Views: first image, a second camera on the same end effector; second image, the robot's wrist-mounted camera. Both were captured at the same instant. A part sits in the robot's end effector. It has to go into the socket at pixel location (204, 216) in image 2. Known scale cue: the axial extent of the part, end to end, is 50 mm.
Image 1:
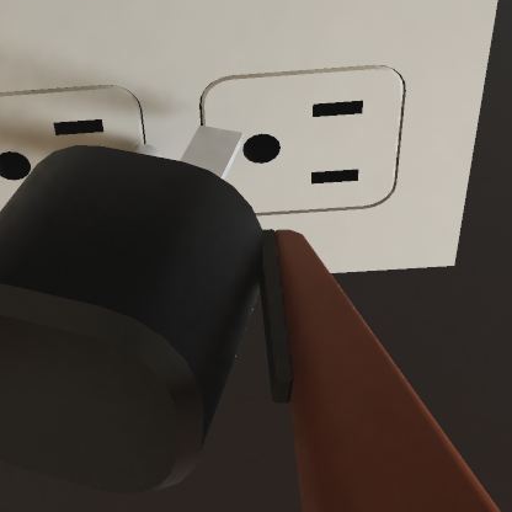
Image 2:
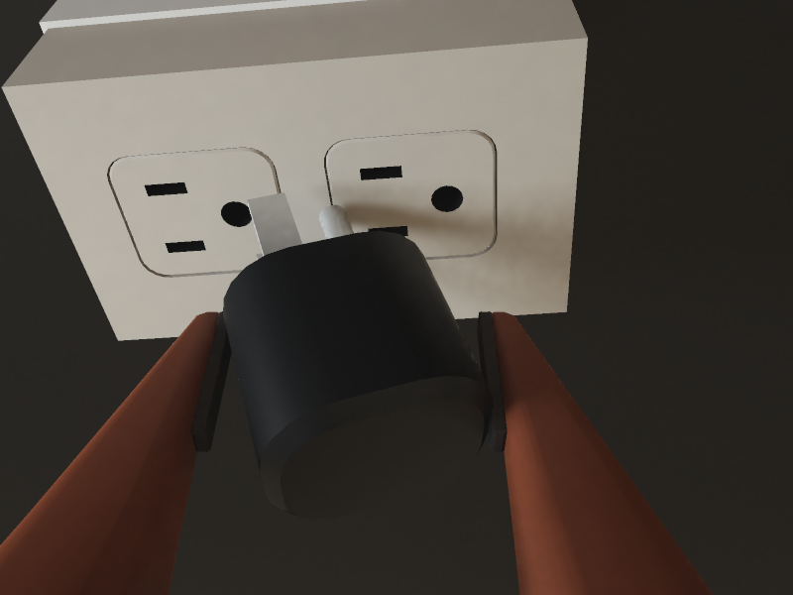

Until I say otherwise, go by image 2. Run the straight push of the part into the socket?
Not yet. Tilt the part's tail end 19 degrees left, pivoting on its tip. Twist it 5 degrees counterclockwise, as seen from its tail end. Move the part 16.1 mm left and 6.2 mm away from the camera. Then push it straight in.
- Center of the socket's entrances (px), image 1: (301, 146)
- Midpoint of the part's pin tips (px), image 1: (185, 163)
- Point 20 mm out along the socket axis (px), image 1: (318, 239)
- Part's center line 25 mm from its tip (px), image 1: (129, 264)
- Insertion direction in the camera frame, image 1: [0.00, -0.67, 0.74]
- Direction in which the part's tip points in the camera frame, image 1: [0.31, -0.55, 0.77]
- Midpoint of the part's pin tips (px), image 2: (298, 220)
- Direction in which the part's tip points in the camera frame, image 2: [-0.31, -0.71, 0.63]
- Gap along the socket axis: 2.6 mm
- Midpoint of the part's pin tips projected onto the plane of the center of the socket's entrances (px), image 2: (300, 211)
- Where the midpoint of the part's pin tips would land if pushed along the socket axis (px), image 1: (185, 152)
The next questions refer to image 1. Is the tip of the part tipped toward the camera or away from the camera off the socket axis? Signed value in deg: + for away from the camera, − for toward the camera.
9
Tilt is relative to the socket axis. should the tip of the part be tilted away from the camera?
no
